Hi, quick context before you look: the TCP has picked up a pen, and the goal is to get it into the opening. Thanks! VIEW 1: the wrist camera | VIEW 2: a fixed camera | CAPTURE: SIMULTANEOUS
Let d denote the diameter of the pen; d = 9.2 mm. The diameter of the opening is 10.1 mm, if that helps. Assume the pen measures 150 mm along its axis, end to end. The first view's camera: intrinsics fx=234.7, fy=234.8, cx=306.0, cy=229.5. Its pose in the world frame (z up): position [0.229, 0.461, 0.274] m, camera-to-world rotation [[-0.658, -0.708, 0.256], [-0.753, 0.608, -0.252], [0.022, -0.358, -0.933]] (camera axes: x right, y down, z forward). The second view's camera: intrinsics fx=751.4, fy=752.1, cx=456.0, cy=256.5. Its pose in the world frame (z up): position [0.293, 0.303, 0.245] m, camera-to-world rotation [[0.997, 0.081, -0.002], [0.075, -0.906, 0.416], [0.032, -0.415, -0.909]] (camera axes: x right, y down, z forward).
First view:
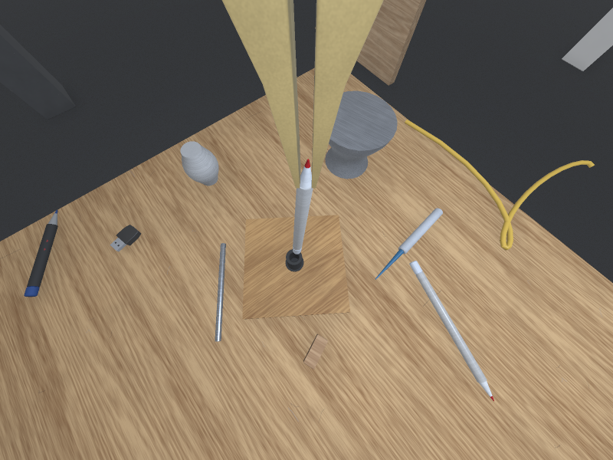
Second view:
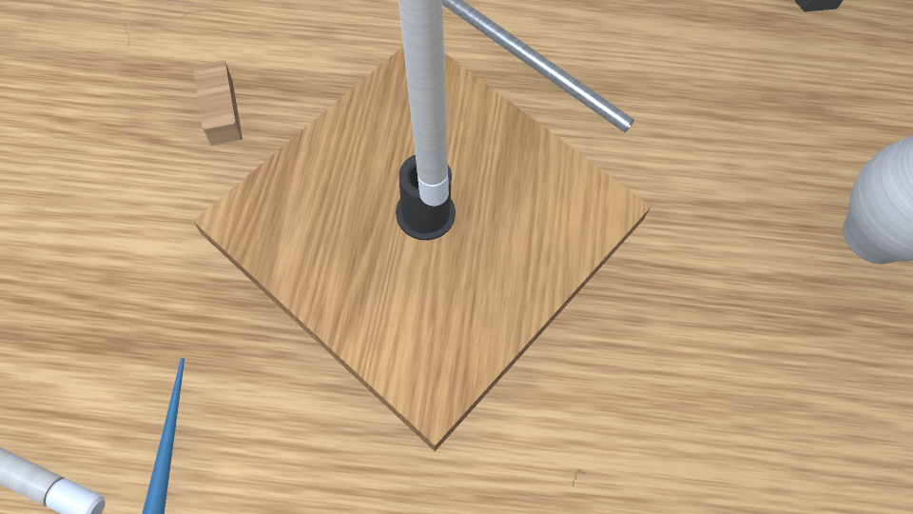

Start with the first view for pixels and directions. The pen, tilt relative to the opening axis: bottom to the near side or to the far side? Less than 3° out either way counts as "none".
none
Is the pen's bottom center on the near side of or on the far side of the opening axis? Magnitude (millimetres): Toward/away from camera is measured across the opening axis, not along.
far side, 6.9 mm
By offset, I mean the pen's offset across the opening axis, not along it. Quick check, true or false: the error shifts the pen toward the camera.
False
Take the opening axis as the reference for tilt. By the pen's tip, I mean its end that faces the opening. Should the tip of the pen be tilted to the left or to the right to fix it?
The tip should be tilted to the right.
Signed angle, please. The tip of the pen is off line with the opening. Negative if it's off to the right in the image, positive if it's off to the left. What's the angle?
3°
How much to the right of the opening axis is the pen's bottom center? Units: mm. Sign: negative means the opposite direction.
3.6
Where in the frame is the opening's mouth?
(294, 256)
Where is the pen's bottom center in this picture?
(296, 250)
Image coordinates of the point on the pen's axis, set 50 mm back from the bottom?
(298, 234)
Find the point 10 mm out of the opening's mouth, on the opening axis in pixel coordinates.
(293, 254)
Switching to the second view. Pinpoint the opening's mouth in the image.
(425, 175)
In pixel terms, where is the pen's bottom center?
(434, 194)
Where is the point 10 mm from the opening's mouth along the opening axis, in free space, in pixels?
(425, 158)
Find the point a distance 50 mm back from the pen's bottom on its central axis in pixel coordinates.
(427, 103)
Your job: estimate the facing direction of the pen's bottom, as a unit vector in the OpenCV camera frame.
[0.01, 0.38, 0.92]
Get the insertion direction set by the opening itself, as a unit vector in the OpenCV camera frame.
[-0.03, 0.42, 0.91]
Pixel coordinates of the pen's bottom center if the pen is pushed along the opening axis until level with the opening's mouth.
(434, 194)
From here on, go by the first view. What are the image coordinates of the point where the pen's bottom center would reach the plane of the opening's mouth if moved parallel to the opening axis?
(296, 250)
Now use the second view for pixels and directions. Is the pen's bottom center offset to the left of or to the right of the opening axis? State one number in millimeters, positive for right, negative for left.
2.9
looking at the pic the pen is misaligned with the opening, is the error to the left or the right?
to the right
